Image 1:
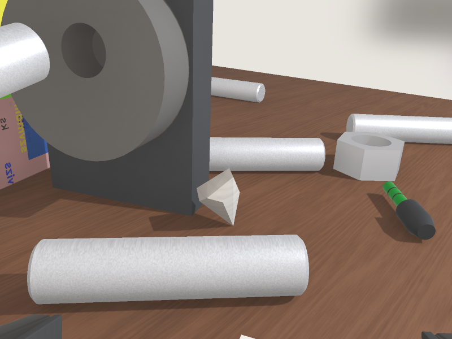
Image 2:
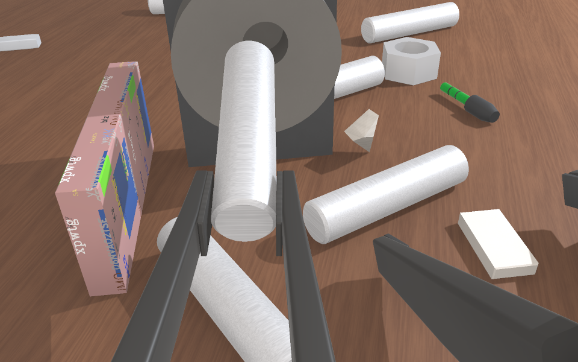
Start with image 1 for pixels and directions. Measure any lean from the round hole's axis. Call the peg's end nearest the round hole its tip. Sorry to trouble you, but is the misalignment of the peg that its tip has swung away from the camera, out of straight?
No
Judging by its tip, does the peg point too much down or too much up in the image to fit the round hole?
up
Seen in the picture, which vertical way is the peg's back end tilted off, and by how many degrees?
Down, 11°
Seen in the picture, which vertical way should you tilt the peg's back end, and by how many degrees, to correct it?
Up, 11°
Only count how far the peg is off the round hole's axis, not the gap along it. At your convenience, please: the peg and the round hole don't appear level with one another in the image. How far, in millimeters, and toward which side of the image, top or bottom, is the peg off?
Toward the top, 2 mm
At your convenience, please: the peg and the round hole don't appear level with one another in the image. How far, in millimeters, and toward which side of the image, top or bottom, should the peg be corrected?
Toward the bottom, 2 mm
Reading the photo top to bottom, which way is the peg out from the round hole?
Toward the top
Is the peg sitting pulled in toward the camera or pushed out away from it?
Pushed out away from the camera, 8 mm.
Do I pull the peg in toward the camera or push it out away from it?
Pull it in toward the camera, 8 mm.
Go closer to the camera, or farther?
Closer.
